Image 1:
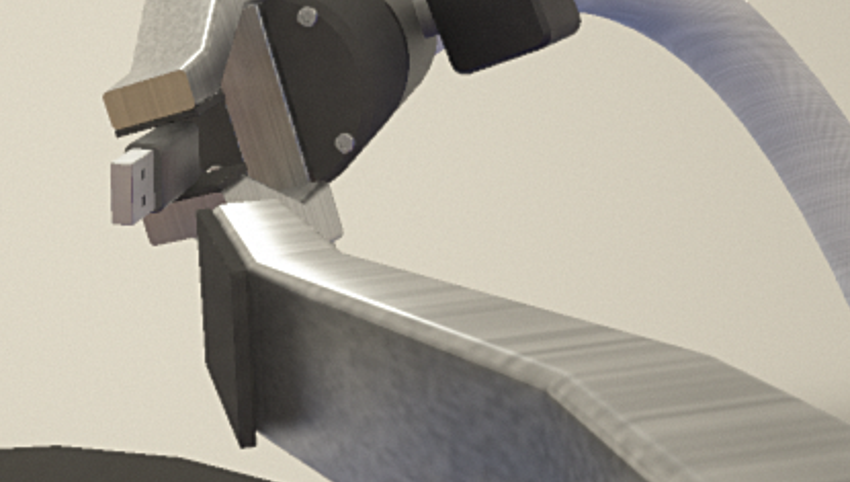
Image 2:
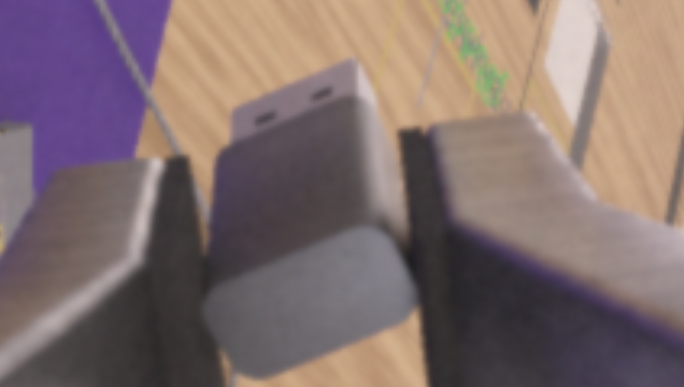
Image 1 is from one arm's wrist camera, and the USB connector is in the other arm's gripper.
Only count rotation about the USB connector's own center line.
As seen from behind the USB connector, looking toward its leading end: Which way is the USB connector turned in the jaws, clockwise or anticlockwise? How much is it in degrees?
17.5° anticlockwise
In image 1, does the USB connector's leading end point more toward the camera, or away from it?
toward
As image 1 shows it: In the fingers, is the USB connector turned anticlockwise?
no
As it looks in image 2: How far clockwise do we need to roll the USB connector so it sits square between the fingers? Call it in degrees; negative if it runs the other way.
17.5
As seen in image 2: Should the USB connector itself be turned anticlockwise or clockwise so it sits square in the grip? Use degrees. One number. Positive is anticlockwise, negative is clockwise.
-17.5
